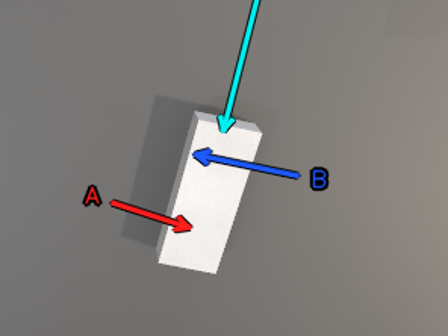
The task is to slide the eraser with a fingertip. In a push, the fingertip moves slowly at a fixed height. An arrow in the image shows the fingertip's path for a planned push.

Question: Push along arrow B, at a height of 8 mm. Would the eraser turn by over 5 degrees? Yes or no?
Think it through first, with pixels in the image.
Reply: The push goes from (297, 175) to (196, 154).
In the image, it goes mostly left.
The center of mass is at (205, 194).
The push's line passes above the center of mass.
Pushing left, above the center of mass, turns it counterclockwise.
Answer: Yes
